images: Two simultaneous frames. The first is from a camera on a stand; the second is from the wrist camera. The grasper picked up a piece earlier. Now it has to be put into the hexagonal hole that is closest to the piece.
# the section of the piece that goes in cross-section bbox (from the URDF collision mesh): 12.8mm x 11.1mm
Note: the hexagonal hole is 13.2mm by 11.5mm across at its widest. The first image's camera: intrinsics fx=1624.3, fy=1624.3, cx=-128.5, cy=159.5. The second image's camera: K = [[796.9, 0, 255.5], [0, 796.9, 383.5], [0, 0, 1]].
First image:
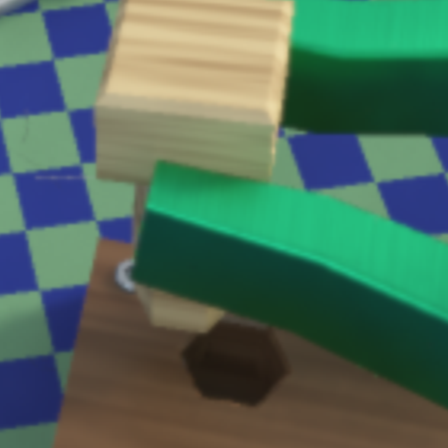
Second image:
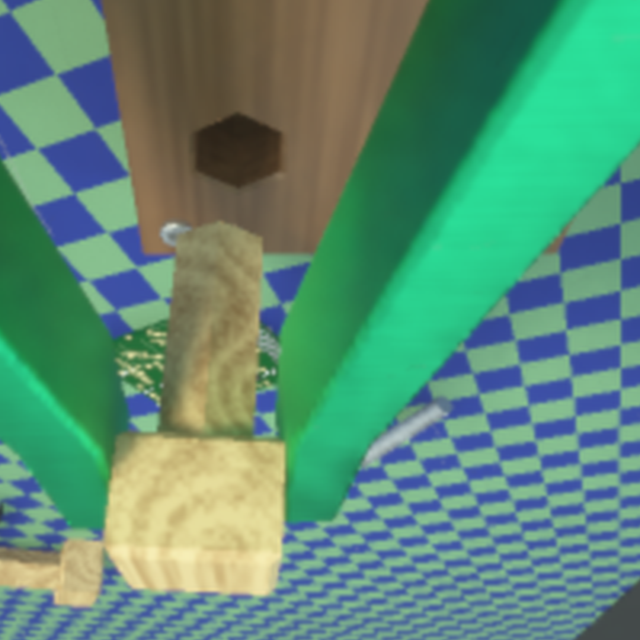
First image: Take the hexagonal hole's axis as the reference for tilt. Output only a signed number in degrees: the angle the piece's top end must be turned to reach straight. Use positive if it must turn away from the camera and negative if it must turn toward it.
-3
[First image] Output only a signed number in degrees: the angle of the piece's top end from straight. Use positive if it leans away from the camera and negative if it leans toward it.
3
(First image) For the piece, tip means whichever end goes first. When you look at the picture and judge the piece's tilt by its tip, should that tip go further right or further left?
The tip should go further left.
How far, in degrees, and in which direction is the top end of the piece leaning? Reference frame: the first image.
5° to the left
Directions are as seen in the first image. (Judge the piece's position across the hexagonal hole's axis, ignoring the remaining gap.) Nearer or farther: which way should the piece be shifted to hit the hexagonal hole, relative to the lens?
Nearer
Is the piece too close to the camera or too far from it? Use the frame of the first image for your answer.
Too far
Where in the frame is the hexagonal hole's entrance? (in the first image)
(234, 359)
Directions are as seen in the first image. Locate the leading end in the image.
(185, 294)
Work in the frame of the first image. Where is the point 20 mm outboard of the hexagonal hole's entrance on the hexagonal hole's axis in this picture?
(256, 273)
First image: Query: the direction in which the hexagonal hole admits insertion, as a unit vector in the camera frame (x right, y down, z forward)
[0.05, 0.60, 0.80]
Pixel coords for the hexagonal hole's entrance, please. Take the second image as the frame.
(238, 156)
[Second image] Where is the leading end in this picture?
(221, 248)
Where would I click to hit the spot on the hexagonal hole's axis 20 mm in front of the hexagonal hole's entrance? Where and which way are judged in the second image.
(237, 277)
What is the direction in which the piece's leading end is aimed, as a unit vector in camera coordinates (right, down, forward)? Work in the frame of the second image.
[0.04, -0.90, 0.43]
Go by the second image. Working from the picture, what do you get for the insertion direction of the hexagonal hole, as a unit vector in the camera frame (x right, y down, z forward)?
[-0.01, -0.86, 0.50]
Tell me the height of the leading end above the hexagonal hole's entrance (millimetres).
9.2 mm
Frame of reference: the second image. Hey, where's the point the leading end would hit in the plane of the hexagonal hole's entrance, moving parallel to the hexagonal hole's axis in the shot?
(222, 196)
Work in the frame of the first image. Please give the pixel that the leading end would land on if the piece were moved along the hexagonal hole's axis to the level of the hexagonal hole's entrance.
(177, 332)
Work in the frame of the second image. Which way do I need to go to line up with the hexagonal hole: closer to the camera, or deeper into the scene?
Closer to the camera.
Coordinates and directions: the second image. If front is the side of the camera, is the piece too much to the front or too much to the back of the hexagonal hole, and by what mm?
Too much to the back, 7.5 mm.
